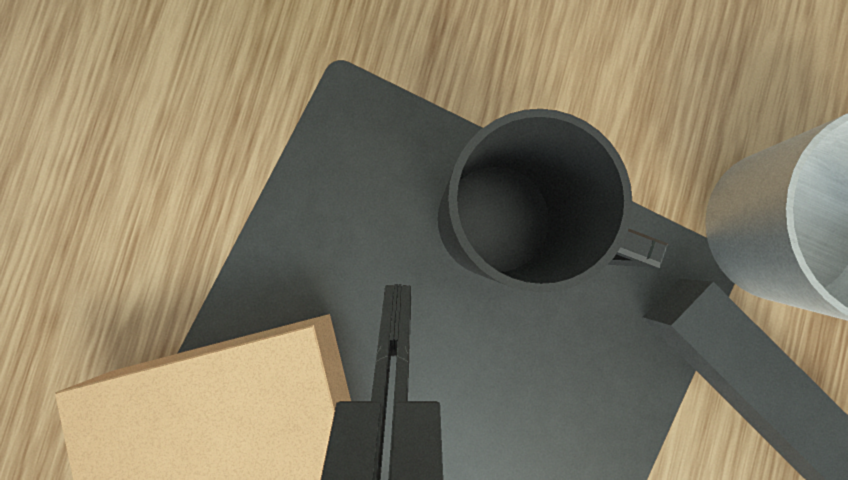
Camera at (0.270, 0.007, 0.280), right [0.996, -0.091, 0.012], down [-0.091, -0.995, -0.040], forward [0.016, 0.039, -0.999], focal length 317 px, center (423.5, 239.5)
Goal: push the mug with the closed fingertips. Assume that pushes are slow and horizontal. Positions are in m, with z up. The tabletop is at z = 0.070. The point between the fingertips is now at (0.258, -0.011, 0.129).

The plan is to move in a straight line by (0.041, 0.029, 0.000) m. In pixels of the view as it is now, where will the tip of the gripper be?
(477, 223)

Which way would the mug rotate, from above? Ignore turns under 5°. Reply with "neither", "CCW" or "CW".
CW

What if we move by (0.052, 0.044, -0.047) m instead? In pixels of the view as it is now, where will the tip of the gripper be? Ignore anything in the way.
(479, 205)
